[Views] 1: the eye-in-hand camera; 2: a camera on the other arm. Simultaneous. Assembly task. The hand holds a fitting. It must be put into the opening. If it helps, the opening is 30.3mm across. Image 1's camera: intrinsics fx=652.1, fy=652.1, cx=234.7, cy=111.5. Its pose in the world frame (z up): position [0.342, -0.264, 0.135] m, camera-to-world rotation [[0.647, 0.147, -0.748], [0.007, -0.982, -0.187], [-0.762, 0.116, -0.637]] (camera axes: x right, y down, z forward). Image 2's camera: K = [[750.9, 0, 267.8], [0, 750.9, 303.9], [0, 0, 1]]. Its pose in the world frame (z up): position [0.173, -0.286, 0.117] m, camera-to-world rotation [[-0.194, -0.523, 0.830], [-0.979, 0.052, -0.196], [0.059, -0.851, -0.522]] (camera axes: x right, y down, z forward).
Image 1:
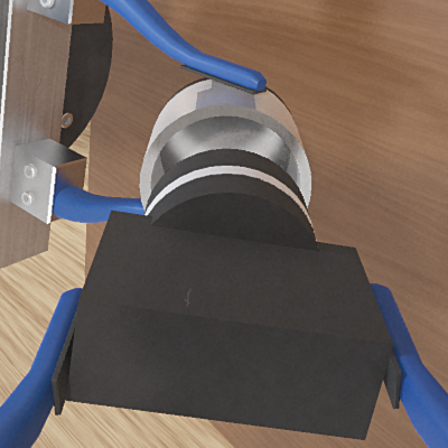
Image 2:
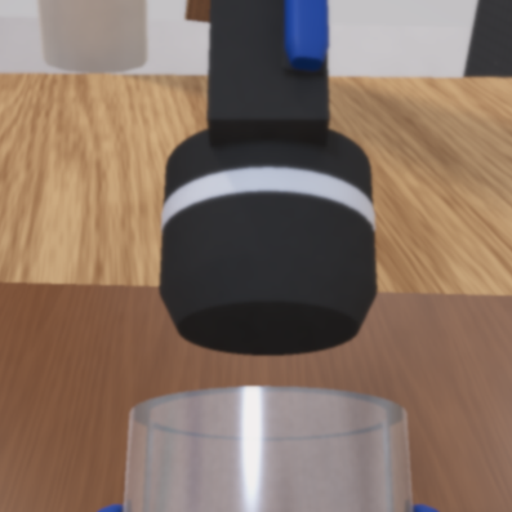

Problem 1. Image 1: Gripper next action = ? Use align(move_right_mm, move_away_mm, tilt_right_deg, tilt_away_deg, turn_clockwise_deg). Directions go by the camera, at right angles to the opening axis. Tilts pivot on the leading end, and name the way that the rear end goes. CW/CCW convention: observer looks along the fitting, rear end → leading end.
align(0.0, 0.0, 0, 0, 0)
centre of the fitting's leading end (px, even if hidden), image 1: [226, 212]
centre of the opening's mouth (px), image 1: [225, 187]
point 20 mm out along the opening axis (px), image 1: [226, 234]
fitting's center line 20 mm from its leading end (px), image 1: [226, 269]
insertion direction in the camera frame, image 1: [-0.02, -0.30, 0.95]
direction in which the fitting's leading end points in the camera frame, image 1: [-0.02, -0.30, 0.95]
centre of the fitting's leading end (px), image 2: [268, 331]
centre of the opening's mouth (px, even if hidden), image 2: [268, 418]
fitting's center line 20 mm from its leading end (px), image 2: [268, 196]
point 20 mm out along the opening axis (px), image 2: [268, 272]
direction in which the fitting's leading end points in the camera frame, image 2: [0.00, 0.94, -0.33]
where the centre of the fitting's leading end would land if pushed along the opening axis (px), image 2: [268, 418]
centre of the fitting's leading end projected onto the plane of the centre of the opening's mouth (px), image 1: [225, 187]
